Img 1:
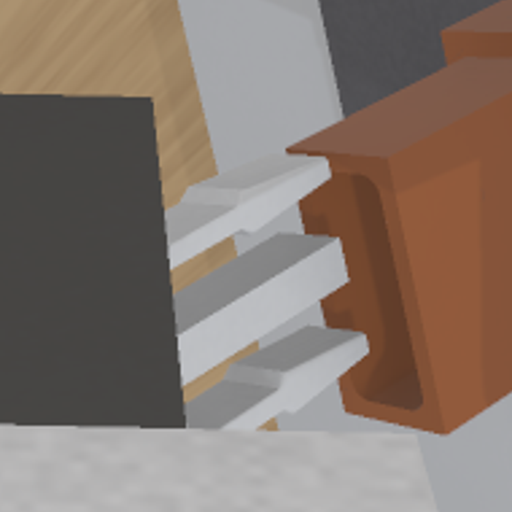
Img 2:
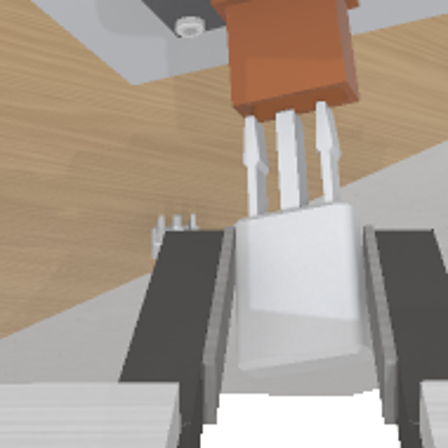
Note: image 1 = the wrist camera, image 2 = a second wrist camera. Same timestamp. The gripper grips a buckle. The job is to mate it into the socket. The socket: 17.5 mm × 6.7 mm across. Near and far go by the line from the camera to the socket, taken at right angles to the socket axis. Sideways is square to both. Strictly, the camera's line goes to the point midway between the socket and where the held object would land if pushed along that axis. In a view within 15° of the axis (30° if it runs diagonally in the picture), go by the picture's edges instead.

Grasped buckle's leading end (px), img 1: (318, 253)
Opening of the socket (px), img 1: (365, 291)
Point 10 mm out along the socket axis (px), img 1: (263, 350)
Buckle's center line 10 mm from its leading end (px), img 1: (224, 311)
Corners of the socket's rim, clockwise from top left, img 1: (304, 168), (376, 175), (426, 414), (355, 398)
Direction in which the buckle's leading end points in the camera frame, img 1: [0.71, -0.35, 0.61]
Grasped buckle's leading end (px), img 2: (289, 115)
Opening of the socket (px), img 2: (296, 103)
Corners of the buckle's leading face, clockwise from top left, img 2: (244, 117), (324, 100), (333, 113), (255, 130)
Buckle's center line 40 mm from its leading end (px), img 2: (305, 349)
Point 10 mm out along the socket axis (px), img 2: (302, 158)
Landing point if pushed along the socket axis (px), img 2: (288, 113)
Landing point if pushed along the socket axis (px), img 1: (322, 251)
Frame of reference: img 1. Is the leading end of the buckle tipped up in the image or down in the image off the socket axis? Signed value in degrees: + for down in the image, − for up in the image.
-2
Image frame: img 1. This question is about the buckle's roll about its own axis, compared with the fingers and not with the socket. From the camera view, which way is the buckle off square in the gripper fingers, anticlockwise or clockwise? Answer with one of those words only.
anticlockwise
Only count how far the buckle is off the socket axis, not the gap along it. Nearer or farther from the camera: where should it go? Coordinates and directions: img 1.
nearer
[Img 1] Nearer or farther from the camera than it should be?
farther
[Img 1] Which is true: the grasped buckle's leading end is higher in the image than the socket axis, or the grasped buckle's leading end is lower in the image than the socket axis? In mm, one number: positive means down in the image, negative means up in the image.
-3.8
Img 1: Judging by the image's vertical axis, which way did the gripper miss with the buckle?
Up
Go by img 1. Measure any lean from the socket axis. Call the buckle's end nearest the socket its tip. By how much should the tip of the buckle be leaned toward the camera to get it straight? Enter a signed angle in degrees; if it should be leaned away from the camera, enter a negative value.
4°
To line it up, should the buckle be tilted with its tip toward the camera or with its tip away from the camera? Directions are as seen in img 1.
Tilt it 4° with its tip toward the camera.
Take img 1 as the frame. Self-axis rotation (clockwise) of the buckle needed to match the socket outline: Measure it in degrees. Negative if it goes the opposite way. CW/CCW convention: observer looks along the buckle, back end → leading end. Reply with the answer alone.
0
